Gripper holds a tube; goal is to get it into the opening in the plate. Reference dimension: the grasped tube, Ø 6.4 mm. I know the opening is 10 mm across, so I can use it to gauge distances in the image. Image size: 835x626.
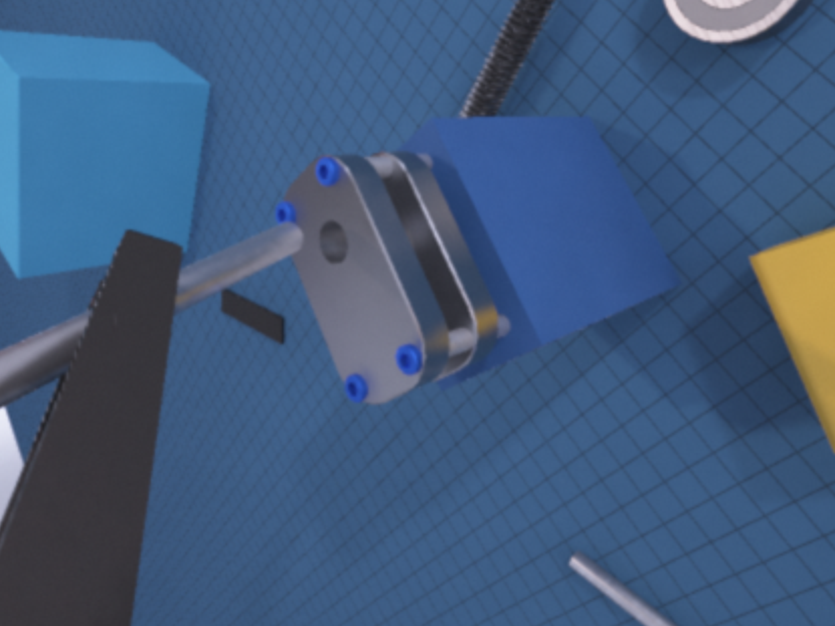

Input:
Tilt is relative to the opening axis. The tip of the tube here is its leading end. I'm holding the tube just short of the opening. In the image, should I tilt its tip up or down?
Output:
Down

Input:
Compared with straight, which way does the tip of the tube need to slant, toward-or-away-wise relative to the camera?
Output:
Toward the camera

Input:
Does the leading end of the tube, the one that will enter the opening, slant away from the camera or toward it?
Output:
away

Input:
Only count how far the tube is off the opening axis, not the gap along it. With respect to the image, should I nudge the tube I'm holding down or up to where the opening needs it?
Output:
down

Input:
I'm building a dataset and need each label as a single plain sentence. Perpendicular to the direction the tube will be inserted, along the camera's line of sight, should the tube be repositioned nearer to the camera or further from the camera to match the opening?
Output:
It should be repositioned further from the camera.
